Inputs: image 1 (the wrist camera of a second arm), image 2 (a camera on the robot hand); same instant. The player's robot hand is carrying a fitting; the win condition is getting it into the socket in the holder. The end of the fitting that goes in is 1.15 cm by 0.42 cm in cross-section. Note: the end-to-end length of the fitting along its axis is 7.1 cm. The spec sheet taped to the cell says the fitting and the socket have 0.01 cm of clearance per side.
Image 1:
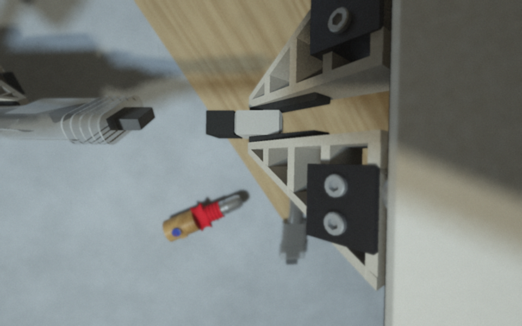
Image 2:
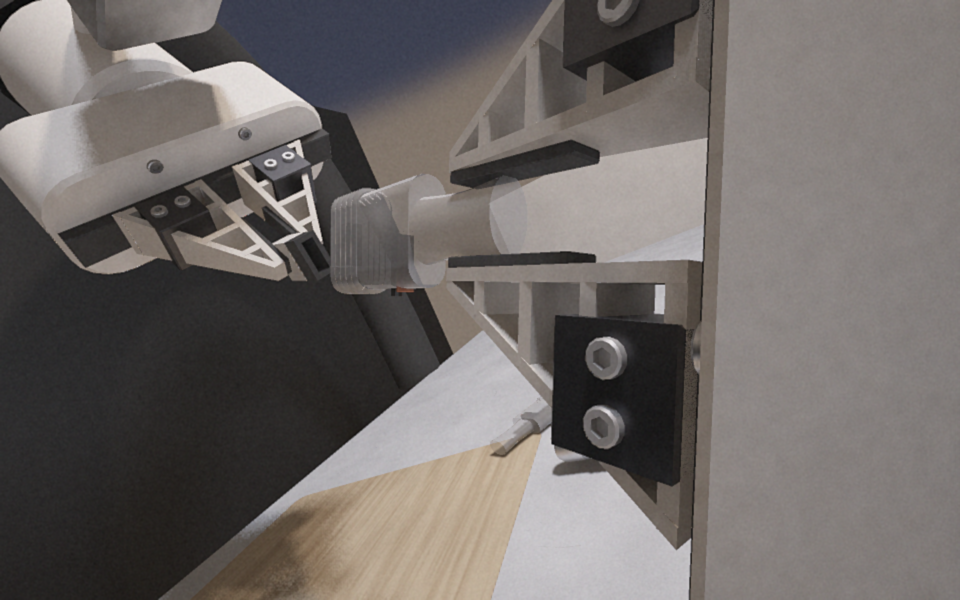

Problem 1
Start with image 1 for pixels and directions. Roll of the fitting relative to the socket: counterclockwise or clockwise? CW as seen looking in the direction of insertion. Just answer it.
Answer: clockwise
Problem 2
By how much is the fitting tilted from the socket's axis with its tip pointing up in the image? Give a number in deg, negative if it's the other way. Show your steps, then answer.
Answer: Tip at [147, 118]
50 mm back along its center line: [22, 118]
If it were straight, that would be at [26, 118]
The difference has a component of 0.3 px up in the image
At about 2.67 px/mm, that's 0.3 / 2.67 = 0.1 mm
Its rear end leans asin(0.1 / 50) = 0° that way
Answer: 0
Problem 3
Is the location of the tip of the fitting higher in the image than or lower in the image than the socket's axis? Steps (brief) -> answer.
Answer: Tip at [147, 118], socket at [213, 125]
Gap along the axis ≈ 23.9 mm
Pushed straight in, it lands at [210, 118]
Its miss has a component of 7.4 px up in the image
Scale that way ≈ 2.84 px/mm
Offset = 7.4 / 2.84 = 2.6 mm
Answer: higher
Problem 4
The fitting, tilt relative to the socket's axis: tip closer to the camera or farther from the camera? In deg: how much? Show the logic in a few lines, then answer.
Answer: Tip at [147, 118]
50 mm back along its center line: [22, 118]
If it were straight, that would be at [26, 118]
The difference has a component of 3.4 px closer to the camera
At about 2.78 px/mm, that's 3.4 / 2.78 = 1.2 mm
Its rear end leans asin(1.2 / 50) = 1° that way, so its tip points farther from the camera
Answer: farther, 1°
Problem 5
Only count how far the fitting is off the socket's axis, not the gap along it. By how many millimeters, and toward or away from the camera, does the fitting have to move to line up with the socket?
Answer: 2.3 mm away from the camera.
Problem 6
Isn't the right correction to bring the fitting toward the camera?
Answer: No
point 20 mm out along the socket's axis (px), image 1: [161, 125]
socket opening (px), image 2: [315, 255]
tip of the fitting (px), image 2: [337, 247]
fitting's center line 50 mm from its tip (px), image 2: [437, 229]
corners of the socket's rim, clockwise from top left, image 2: [300, 243], [312, 236], [330, 267], [319, 273]
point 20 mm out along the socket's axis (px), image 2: [342, 252]
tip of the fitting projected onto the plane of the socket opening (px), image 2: [306, 251]
